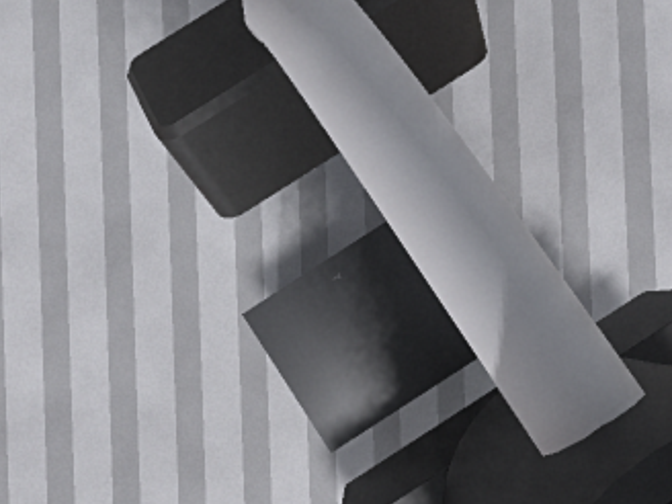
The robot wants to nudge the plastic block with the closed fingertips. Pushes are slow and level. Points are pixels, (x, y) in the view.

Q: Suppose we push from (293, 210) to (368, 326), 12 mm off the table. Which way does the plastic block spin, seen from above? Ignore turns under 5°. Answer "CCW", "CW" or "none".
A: none
